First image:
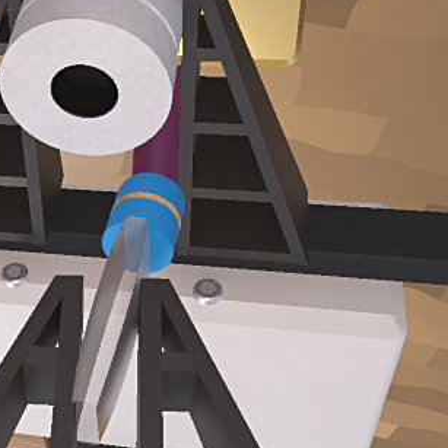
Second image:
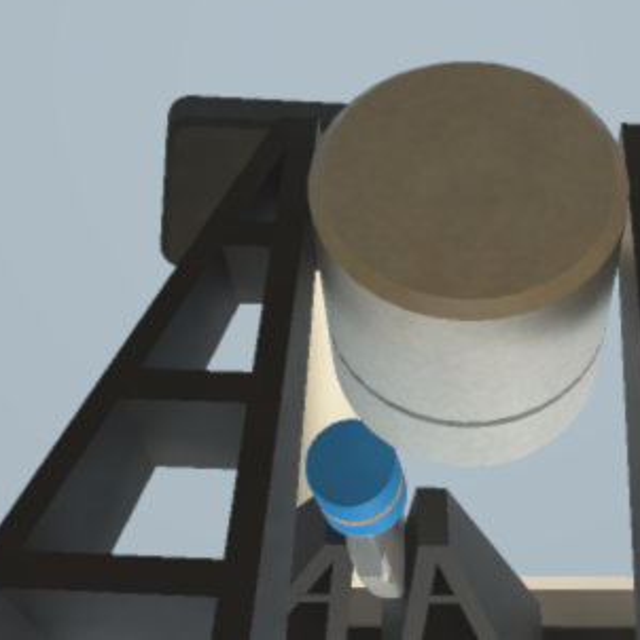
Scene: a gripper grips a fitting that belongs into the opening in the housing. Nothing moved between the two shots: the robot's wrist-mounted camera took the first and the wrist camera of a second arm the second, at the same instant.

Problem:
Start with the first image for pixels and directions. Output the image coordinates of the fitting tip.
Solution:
(152, 197)

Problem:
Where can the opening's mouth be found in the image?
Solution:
(84, 92)

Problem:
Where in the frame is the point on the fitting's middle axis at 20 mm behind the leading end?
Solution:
(116, 317)

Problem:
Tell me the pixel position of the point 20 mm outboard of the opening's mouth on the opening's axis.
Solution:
(56, 203)

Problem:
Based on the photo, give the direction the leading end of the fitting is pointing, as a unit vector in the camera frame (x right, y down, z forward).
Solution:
[0.28, -0.69, 0.67]

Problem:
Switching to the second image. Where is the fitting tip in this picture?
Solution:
(349, 462)

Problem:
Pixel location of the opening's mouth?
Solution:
(465, 338)

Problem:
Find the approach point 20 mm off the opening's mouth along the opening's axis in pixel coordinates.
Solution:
(463, 440)

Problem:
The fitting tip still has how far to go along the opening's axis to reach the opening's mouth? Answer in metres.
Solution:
0.0126 m

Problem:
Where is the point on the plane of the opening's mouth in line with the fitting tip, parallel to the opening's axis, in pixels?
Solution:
(340, 398)

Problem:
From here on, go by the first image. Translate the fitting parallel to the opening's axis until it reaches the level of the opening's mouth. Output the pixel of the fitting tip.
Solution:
(162, 129)

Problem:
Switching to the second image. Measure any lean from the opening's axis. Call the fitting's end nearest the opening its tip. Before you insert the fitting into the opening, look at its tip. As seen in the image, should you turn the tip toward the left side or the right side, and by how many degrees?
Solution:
The right side, 5.0 degrees

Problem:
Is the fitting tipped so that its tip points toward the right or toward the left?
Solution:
Its tip points toward the left.

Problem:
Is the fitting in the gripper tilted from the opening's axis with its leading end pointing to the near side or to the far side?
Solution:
near side

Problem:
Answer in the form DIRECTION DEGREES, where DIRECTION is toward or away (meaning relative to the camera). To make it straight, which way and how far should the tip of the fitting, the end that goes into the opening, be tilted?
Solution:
away 4.8

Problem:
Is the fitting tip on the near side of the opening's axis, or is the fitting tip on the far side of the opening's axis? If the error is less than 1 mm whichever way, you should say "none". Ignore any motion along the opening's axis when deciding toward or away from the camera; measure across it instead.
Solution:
near side

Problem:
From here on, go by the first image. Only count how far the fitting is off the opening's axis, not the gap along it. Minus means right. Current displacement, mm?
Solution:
-11.1 mm

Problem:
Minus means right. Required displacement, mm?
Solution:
11.1 mm
